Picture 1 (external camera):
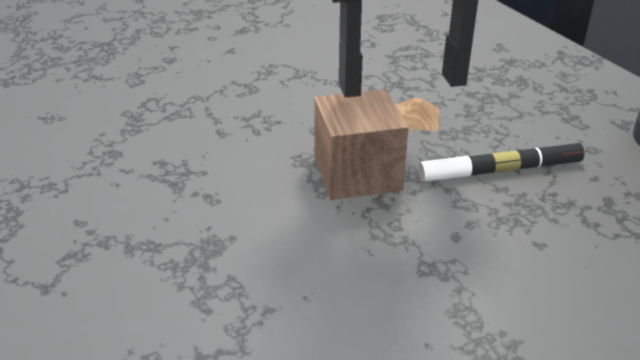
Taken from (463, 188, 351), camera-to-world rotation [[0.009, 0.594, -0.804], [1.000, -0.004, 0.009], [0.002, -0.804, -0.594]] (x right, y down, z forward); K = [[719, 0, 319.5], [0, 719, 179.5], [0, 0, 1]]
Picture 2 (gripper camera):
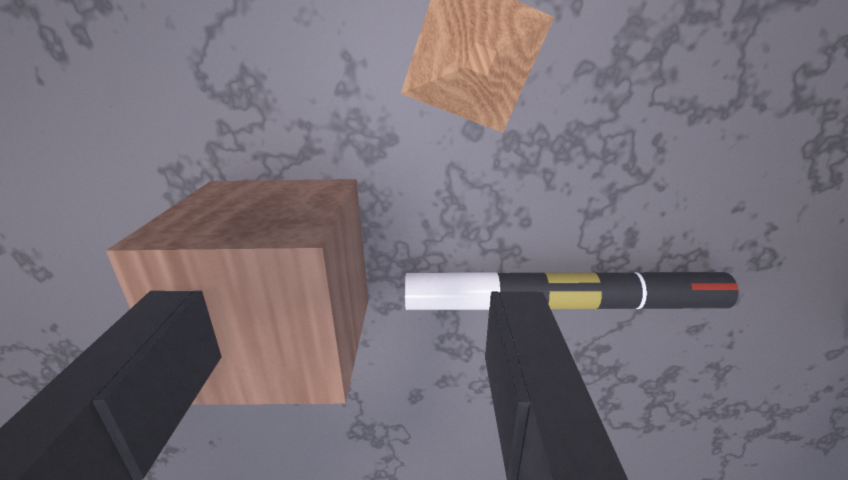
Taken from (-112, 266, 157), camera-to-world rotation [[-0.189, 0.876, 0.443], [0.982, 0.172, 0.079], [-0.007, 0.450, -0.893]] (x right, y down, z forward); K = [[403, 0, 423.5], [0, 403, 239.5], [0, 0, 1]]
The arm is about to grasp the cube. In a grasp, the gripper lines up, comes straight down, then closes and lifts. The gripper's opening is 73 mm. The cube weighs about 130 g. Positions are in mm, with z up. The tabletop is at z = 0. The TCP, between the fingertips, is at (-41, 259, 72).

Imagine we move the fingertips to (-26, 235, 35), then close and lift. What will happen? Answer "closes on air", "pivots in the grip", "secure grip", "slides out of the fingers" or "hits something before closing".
hits something before closing
